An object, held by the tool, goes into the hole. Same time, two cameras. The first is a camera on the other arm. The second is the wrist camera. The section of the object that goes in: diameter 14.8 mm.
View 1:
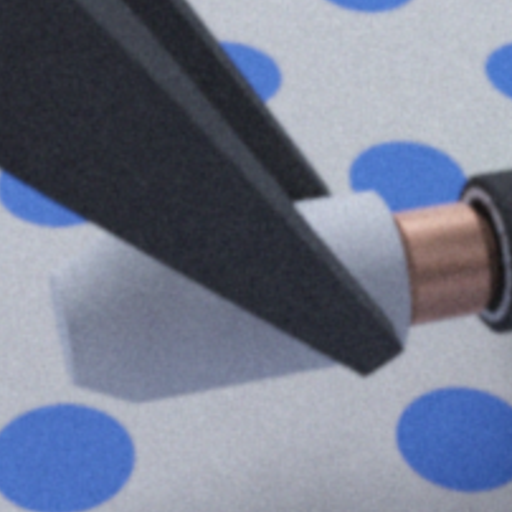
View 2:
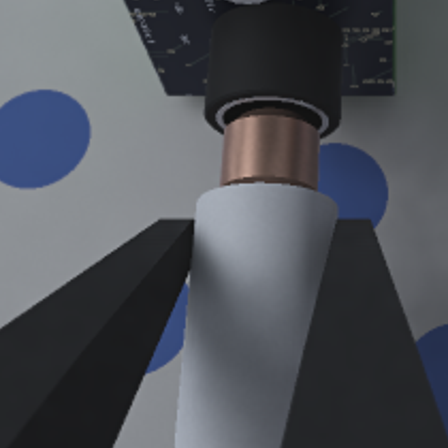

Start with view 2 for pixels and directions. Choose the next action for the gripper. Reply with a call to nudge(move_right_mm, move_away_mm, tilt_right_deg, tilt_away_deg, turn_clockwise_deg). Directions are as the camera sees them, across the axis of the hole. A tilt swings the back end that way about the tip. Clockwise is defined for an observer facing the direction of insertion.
nudge(-0.1, -0.1, 0, 0, 0)
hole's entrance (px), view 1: [483, 255]
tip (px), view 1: [482, 256]
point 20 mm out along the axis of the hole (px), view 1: [338, 280]
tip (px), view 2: [273, 121]
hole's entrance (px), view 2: [272, 120]
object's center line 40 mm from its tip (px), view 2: [257, 386]
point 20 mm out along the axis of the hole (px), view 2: [265, 245]
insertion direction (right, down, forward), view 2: [0.00, -0.89, 0.45]
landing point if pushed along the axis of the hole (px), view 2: [273, 121]
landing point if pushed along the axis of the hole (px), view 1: [483, 256]
